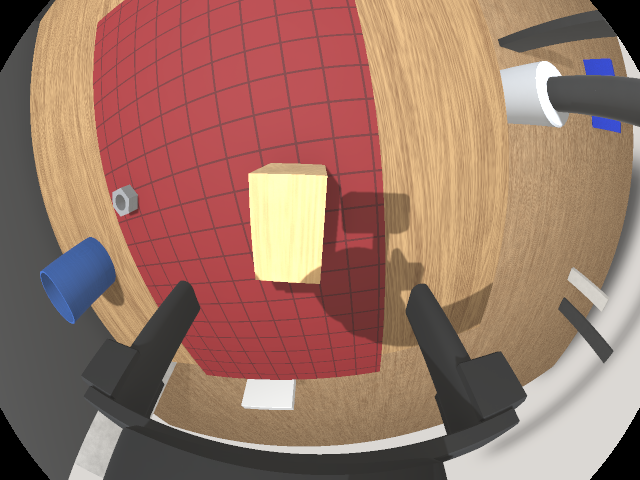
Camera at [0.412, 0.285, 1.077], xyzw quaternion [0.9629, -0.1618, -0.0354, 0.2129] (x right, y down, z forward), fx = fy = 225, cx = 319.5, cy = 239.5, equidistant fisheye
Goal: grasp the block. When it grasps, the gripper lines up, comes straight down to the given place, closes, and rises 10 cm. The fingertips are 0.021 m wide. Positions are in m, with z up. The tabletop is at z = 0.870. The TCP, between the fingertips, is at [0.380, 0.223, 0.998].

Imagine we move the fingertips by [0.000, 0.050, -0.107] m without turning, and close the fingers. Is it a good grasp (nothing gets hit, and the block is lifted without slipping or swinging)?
Yes.

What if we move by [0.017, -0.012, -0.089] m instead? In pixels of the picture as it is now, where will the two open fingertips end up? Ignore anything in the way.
[268, 236] and [394, 236]

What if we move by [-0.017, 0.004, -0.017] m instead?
[186, 280] and [367, 285]

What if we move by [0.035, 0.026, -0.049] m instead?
[255, 200] and [425, 202]

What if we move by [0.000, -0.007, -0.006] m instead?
[208, 300] and [405, 302]
